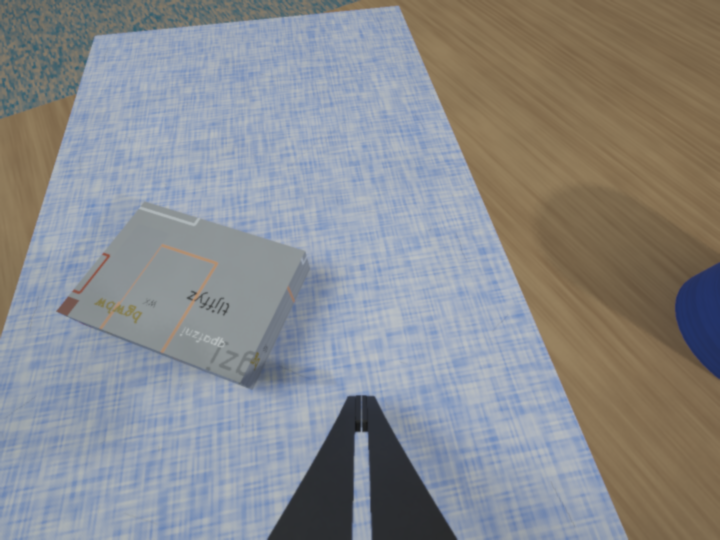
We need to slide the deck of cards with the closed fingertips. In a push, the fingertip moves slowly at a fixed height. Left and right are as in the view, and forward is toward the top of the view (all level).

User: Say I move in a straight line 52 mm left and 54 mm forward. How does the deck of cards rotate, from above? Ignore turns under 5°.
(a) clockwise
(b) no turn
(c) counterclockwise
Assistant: c
